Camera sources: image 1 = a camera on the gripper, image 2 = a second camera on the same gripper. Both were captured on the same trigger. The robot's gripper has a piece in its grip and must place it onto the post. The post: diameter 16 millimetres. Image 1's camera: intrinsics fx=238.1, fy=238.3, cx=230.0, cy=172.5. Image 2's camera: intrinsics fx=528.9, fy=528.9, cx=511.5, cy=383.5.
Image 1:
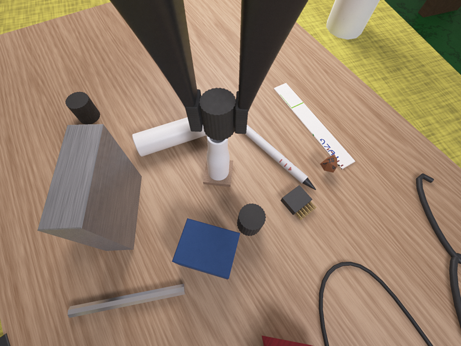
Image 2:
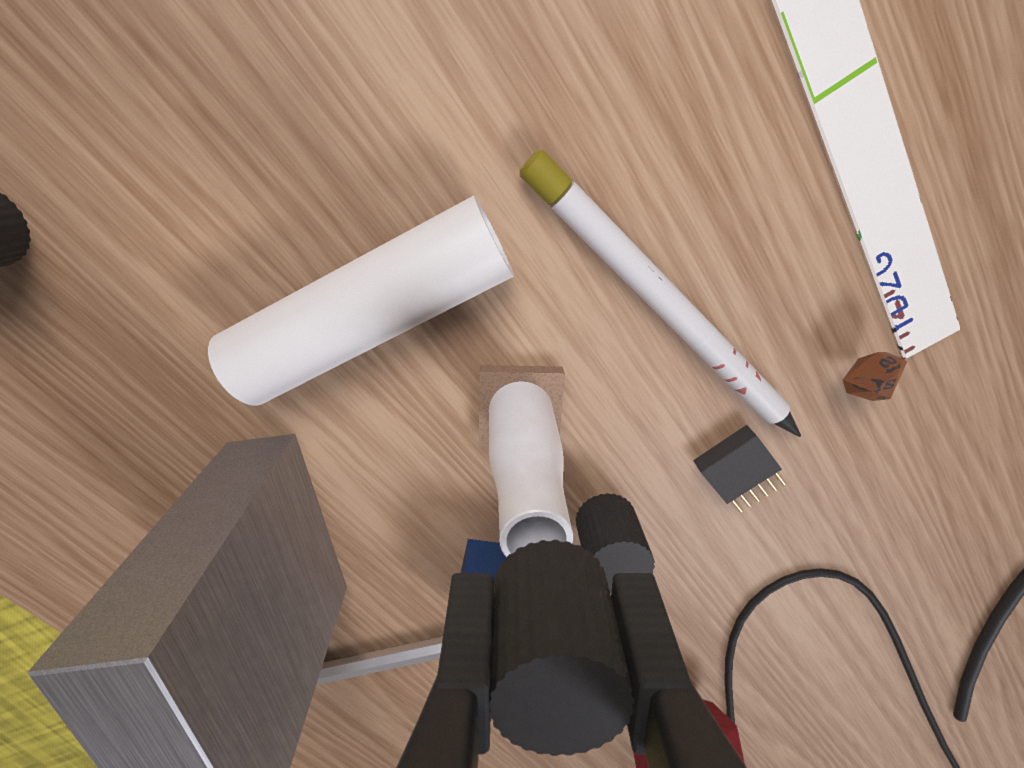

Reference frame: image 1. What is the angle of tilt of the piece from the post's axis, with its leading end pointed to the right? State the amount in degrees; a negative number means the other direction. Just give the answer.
+2
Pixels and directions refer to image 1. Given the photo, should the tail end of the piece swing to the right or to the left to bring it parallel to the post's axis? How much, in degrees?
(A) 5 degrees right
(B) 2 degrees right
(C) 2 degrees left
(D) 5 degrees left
B
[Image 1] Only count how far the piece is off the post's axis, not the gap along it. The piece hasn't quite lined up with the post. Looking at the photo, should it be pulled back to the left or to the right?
It should be pulled back to the left.
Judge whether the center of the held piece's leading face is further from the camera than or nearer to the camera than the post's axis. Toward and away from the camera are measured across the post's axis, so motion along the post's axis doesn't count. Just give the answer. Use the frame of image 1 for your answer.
nearer
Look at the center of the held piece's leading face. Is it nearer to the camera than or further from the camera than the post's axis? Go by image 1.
nearer
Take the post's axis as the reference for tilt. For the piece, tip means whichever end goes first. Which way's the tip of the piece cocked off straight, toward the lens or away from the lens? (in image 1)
Toward
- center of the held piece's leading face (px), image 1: (219, 127)
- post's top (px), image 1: (217, 135)
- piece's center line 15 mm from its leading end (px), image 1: (218, 112)
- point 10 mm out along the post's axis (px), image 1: (217, 127)
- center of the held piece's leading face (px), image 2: (550, 585)
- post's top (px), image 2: (536, 540)
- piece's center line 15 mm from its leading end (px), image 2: (556, 649)
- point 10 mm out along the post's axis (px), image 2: (540, 574)
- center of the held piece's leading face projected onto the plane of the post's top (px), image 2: (544, 544)
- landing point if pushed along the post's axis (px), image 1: (219, 136)
